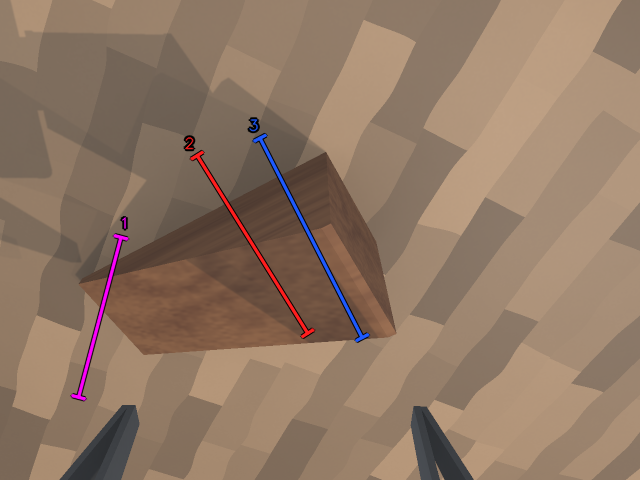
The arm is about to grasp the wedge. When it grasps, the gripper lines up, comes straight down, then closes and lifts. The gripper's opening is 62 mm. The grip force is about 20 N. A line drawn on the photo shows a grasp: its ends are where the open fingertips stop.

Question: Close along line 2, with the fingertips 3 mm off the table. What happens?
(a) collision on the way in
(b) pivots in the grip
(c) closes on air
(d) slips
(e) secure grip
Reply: e
